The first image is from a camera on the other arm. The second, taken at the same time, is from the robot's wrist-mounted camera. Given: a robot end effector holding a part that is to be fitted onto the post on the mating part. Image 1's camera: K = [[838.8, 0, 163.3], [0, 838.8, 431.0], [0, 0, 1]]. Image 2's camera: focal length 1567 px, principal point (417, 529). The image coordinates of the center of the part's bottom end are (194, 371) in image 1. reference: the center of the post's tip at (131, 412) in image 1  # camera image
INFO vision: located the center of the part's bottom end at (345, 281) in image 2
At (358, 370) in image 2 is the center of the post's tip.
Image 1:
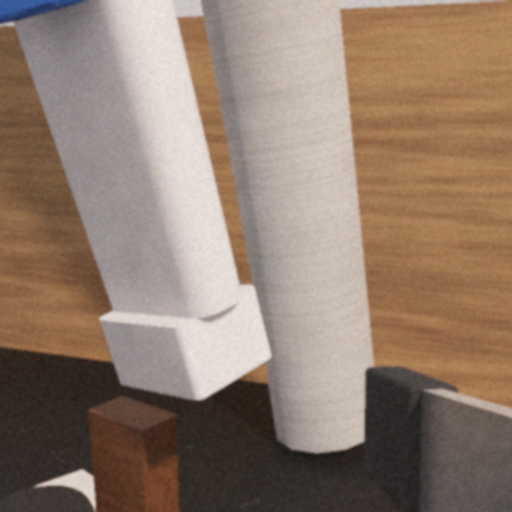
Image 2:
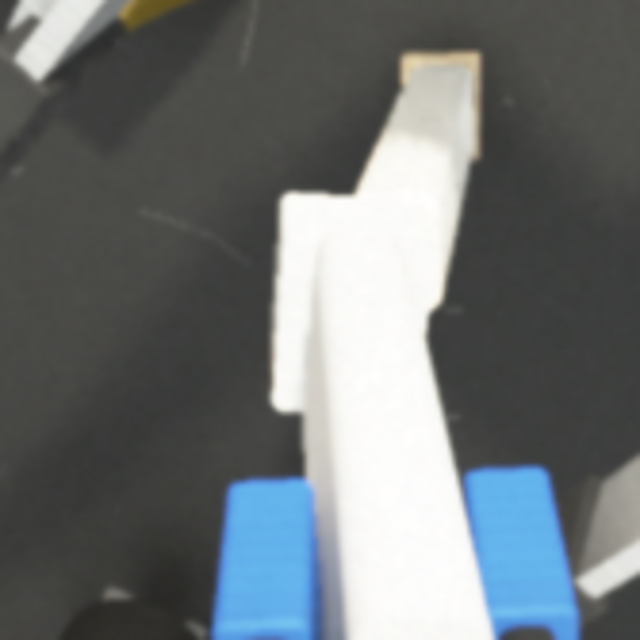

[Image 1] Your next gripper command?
Swing the part's tail end 14° right, pivoting on its leading end. Twist it 8° counterclockwise, as seen from its tail end. Move the part 11.0 mm left and 11.2 mm away from the camera. Then push it straight on.
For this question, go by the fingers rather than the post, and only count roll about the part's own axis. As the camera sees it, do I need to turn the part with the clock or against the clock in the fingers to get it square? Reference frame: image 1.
against
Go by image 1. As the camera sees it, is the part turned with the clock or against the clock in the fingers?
with
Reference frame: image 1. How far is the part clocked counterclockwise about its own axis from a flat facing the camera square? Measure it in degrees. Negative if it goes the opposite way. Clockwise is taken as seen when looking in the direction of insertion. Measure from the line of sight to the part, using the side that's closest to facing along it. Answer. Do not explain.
+35
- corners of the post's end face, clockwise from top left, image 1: (86, 410), (121, 395), (177, 414), (142, 430)
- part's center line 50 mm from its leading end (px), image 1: (99, 48)
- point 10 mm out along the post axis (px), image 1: (129, 360)
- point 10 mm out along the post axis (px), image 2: (349, 399)
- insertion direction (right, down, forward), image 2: [0.08, -0.45, 0.89]
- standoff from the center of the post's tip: 11.7 mm
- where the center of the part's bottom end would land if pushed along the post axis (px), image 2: (356, 252)
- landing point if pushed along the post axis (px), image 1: (195, 436)
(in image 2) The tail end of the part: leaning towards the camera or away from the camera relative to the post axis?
away
